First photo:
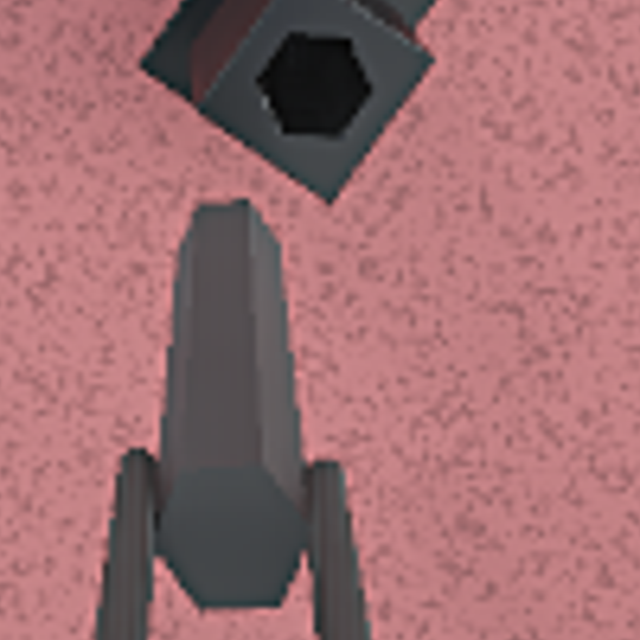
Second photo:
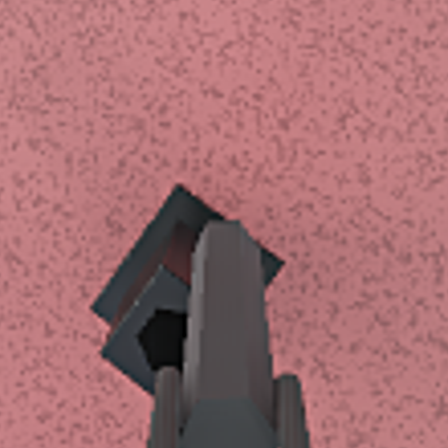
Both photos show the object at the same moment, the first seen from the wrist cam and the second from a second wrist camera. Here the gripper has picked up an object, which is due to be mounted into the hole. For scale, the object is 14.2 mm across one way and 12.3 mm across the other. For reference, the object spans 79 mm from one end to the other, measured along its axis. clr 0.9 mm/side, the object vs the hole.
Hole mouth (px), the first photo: x=314, y=86
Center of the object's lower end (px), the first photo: x=228, y=245
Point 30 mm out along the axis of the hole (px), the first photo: x=341, y=147
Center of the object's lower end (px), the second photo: x=226, y=249
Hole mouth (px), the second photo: x=172, y=342
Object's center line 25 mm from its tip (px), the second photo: x=227, y=293
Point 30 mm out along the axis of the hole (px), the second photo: x=156, y=405
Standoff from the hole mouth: 2 mm
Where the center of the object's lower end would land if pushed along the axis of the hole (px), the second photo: x=227, y=246
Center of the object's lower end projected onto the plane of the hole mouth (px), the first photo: x=227, y=239
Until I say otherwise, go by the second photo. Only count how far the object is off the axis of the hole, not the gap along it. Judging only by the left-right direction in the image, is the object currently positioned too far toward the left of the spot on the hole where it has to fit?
No
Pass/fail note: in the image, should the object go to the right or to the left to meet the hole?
To the left
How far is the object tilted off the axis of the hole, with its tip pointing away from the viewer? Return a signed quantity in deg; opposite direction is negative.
-1
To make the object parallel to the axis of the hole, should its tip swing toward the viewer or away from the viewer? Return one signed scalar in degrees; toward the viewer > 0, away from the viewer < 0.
-1
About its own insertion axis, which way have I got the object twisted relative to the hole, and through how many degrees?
Counterclockwise, through 12 degrees.
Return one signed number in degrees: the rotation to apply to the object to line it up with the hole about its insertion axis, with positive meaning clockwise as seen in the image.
12
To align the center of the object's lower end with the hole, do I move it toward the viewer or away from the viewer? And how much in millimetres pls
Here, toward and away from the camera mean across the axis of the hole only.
24 mm away
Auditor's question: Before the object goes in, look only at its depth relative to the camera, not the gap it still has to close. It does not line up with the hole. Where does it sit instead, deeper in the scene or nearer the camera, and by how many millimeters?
Nearer the camera, 24 mm
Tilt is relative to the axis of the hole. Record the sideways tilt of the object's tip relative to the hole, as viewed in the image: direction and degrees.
Left, 3°
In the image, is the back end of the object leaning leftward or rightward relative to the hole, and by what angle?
Rightward, 3°
